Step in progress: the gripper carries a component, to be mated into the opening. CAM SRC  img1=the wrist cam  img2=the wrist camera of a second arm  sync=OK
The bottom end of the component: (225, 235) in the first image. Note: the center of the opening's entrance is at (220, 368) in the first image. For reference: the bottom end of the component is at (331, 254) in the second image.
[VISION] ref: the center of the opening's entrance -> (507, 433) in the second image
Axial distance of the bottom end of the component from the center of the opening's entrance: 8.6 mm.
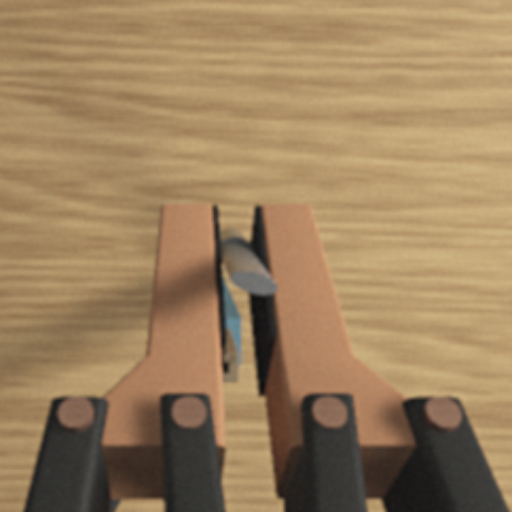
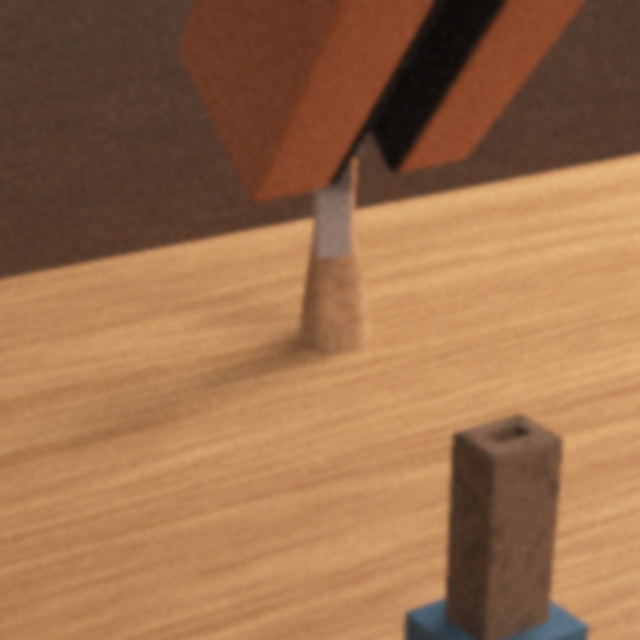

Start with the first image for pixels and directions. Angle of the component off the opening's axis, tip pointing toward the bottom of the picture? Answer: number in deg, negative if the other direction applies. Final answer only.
-1

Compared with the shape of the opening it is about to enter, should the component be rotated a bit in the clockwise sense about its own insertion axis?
No

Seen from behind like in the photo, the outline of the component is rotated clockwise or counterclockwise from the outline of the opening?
clockwise

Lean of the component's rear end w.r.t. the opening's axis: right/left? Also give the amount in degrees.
0°

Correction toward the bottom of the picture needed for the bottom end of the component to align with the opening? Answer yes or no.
Yes
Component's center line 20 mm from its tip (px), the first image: (234, 250)
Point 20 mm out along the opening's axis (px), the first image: (227, 400)
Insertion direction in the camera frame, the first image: [-0.01, -0.13, 0.99]
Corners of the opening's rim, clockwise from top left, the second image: (483, 434), (516, 424), (532, 433), (498, 443)
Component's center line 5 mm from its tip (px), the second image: (331, 209)
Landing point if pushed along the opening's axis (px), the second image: (331, 328)
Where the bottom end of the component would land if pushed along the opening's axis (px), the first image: (222, 230)
